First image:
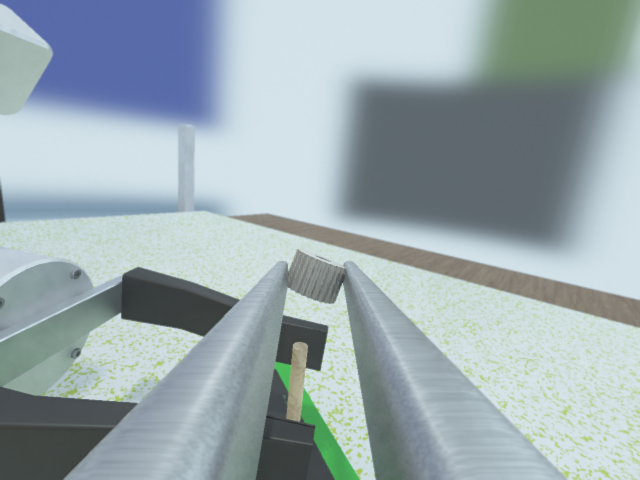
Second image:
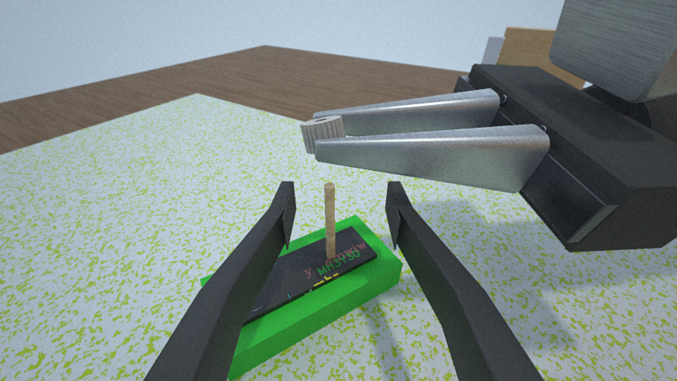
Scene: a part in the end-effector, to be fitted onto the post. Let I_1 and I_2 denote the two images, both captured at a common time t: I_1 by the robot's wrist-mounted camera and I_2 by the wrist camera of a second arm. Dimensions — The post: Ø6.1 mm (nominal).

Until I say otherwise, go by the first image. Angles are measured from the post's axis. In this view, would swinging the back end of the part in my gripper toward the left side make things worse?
No

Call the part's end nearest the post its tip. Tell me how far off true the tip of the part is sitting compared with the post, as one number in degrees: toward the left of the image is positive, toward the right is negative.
15.4°

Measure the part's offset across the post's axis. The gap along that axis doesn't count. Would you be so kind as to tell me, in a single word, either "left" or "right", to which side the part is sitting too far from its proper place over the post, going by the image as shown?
right

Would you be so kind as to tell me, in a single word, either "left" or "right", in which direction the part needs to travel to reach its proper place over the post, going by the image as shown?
left

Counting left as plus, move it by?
1.5 mm

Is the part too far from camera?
Yes

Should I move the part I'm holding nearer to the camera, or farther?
I should move it nearer.

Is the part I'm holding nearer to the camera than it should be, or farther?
It's farther than it should be.

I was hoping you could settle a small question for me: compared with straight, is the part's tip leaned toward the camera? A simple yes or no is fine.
Yes

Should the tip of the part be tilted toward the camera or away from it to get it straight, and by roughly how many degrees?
Away from the camera, 10.3°

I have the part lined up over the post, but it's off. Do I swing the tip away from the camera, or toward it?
Away from the camera.
